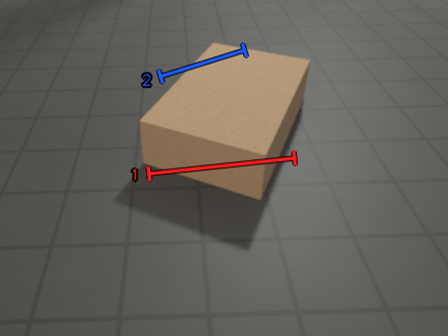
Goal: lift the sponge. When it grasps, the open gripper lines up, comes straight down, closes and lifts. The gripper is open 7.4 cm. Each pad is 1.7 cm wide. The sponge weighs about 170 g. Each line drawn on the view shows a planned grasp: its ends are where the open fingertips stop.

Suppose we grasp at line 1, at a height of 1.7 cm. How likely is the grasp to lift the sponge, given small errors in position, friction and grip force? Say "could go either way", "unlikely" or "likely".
unlikely
